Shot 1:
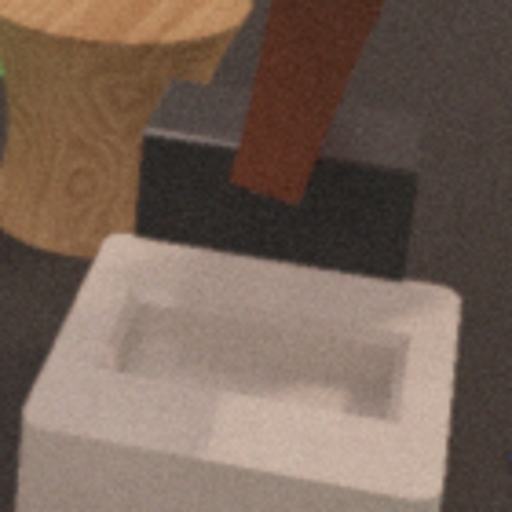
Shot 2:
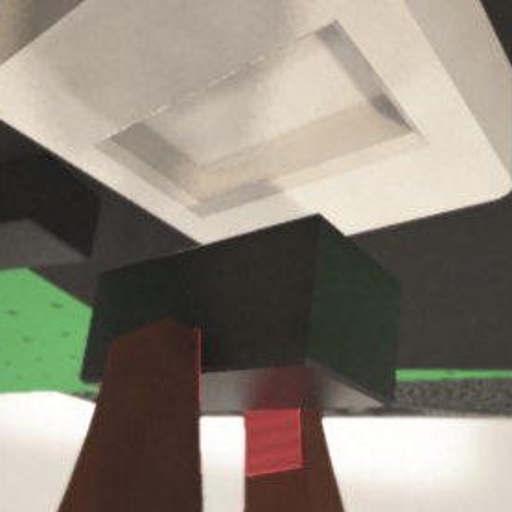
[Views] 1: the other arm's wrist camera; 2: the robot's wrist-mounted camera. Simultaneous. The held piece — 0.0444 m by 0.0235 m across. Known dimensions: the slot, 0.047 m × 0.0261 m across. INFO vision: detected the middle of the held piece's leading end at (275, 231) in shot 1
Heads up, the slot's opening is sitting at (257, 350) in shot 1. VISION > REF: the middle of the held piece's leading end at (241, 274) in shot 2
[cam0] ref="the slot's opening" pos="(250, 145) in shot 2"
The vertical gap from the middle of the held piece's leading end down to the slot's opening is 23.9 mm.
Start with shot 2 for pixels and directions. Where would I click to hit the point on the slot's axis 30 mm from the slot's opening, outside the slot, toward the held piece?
(229, 308)
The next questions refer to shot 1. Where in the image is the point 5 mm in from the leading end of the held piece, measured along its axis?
(278, 204)
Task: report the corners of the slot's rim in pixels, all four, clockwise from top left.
(139, 292), (399, 338), (387, 415), (109, 364)
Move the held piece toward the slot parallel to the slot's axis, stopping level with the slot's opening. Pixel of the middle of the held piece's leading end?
(260, 354)
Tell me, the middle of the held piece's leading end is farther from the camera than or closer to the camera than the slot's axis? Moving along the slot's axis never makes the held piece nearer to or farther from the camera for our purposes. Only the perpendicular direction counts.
closer
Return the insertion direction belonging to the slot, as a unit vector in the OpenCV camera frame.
[-0.07, 0.93, 0.35]
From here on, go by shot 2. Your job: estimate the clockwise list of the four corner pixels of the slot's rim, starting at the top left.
(105, 147), (330, 35), (413, 142), (201, 212)
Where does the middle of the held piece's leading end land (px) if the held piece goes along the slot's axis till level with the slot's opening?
(257, 147)
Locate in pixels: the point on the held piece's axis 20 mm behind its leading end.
(226, 393)
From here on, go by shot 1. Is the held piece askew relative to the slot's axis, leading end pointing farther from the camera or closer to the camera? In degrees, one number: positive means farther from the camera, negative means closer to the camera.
0
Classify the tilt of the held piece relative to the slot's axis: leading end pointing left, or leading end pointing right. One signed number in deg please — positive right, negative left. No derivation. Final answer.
0
